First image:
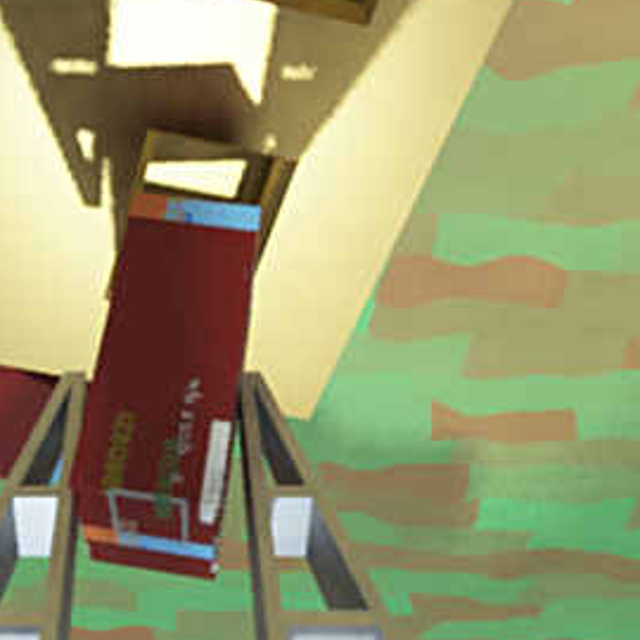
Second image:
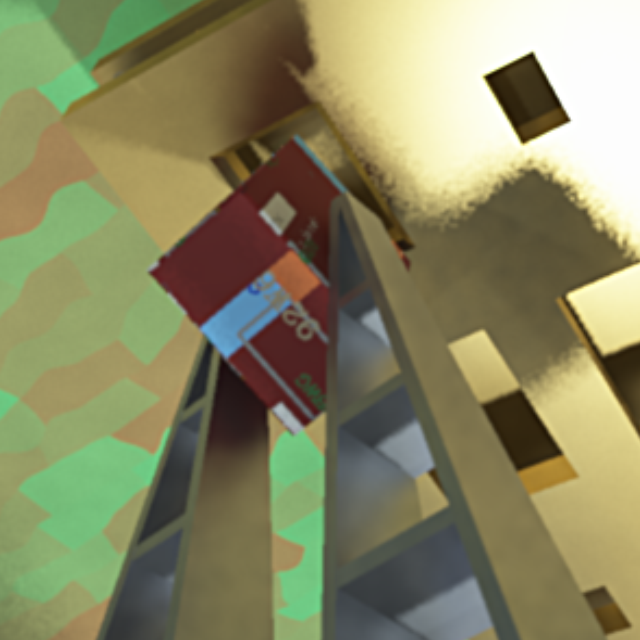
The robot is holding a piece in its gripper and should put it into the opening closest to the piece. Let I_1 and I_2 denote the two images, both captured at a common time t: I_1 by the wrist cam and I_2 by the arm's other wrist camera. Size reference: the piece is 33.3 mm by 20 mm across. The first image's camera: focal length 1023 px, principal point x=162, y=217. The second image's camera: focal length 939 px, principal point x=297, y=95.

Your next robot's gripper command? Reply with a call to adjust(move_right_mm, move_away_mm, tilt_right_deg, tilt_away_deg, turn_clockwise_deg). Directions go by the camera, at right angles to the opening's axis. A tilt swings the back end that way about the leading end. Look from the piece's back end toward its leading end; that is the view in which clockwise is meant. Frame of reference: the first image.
adjust(-0.3, 1.5, 8, -17, 13)
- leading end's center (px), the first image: x=197, y=254
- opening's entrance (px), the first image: x=195, y=234
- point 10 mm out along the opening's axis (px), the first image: x=195, y=271
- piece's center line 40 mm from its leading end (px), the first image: x=157, y=480
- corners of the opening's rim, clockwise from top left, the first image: x=157, y=141, x=285, y=167, x=229, y=316, x=115, y=294
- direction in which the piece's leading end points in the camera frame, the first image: [0.17, -0.81, 0.56]
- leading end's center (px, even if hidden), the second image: x=316, y=228
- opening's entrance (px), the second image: x=314, y=203
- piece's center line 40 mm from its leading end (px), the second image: x=278, y=294
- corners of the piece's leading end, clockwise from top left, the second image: x=228, y=198, x=297, y=137, x=406, y=260, x=335, y=318
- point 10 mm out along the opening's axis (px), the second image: x=311, y=230
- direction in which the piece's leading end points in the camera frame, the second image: [0.17, -0.12, 0.98]
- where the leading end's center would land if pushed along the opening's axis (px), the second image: x=318, y=208
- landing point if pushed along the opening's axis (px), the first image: x=197, y=227
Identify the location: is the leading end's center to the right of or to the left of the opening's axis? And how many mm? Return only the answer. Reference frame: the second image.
right, 1 mm
